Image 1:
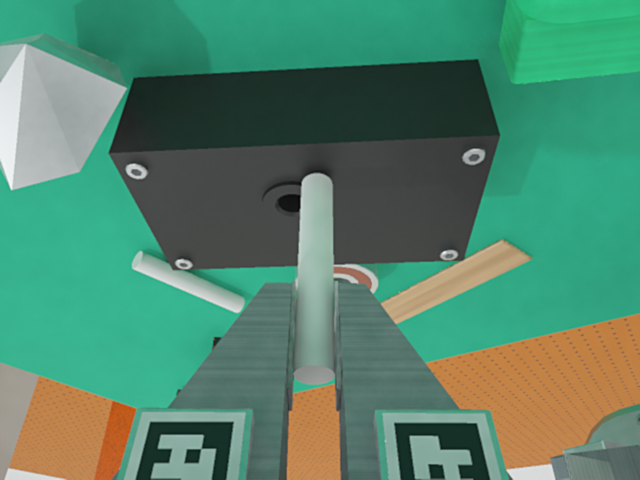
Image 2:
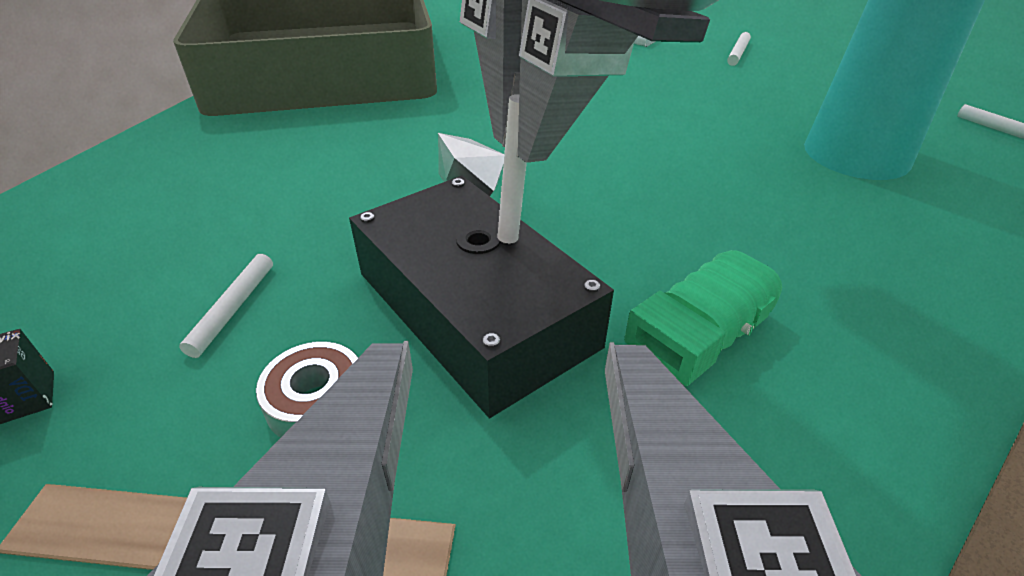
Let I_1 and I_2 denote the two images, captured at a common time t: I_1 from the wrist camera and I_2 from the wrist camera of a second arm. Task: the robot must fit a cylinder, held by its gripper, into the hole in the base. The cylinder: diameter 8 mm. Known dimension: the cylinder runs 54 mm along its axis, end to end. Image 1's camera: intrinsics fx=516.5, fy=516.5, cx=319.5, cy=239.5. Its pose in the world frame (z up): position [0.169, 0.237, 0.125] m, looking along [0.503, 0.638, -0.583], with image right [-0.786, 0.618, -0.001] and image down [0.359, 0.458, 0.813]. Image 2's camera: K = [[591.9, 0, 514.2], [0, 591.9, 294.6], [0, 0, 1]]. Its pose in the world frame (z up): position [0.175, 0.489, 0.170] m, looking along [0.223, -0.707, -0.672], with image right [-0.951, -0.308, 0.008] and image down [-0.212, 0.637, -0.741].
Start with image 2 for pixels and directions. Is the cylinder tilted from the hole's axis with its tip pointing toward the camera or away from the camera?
Toward
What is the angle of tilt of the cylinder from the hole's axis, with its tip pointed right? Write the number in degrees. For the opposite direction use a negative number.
-4.8
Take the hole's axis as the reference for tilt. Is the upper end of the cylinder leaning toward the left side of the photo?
No
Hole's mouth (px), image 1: (292, 205)
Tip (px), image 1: (317, 185)
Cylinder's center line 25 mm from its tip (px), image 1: (315, 259)
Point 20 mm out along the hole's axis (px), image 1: (290, 266)
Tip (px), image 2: (507, 237)
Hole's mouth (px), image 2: (478, 237)
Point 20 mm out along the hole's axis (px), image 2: (476, 192)
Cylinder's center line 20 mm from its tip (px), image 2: (512, 190)
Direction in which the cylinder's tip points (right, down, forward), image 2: [-0.09, 0.78, 0.62]
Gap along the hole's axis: 0.6 mm
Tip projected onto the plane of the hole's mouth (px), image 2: (507, 238)
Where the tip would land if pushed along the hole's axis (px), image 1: (317, 183)
